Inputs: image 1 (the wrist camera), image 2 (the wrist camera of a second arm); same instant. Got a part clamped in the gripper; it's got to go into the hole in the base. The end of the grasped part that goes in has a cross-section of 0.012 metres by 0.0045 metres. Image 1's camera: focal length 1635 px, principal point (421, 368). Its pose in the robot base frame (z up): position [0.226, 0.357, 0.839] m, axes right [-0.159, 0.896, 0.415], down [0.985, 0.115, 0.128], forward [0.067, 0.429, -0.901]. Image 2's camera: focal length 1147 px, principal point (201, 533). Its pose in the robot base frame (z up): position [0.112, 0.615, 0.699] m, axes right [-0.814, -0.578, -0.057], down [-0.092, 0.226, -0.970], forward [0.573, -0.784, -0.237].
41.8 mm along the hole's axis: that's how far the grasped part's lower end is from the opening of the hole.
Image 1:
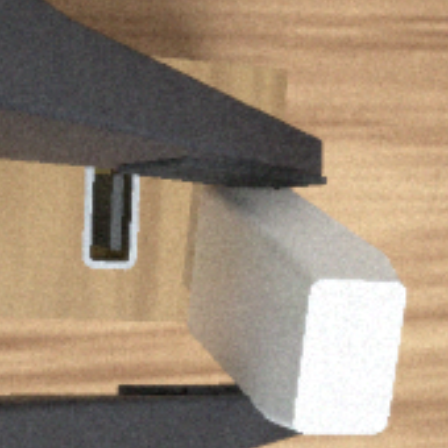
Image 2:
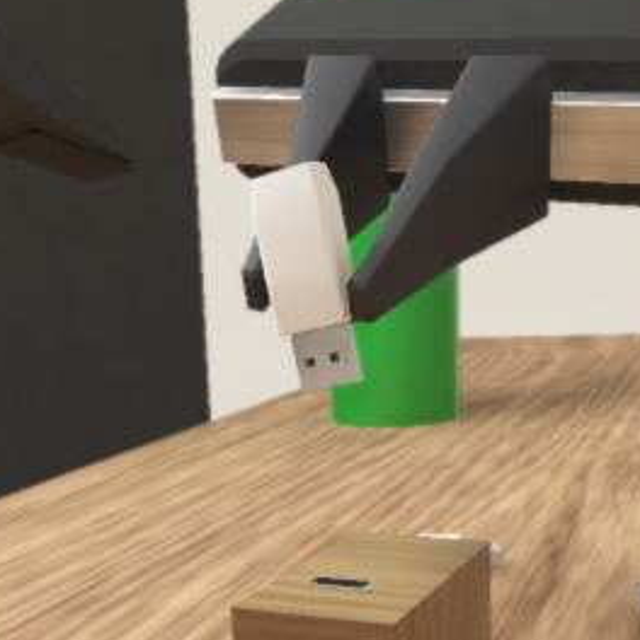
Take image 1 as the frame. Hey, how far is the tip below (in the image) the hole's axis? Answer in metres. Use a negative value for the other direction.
0.000

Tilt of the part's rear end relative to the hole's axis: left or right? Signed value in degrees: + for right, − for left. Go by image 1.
-1

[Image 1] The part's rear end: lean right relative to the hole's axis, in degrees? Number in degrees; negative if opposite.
-1

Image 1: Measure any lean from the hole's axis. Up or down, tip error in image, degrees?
Up 11°

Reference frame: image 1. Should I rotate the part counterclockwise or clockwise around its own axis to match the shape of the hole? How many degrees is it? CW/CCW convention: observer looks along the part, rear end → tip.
0 degrees
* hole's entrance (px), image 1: (111, 212)
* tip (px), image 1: (207, 231)
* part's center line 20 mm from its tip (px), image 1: (264, 282)
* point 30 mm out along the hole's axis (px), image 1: (176, 223)
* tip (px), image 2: (332, 386)
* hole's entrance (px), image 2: (339, 582)
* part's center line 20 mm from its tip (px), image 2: (312, 288)
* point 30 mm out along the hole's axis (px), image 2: (335, 443)
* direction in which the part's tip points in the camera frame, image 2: [0.22, 0.97, 0.13]
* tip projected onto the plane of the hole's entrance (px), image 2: (338, 582)
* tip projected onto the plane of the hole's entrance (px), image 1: (111, 214)
